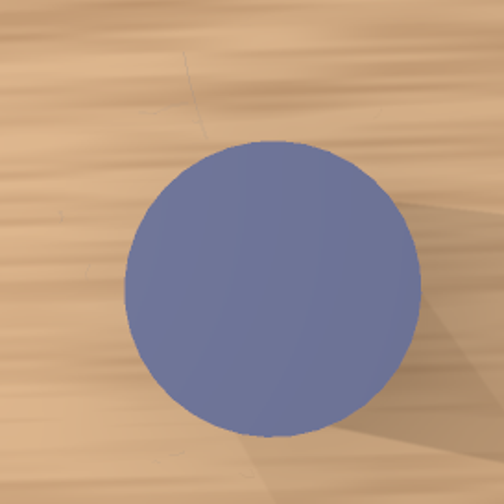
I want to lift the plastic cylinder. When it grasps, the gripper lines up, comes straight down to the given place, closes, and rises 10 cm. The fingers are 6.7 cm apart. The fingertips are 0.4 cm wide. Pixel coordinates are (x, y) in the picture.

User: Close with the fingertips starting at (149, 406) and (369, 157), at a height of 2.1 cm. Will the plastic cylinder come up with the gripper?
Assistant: Yes
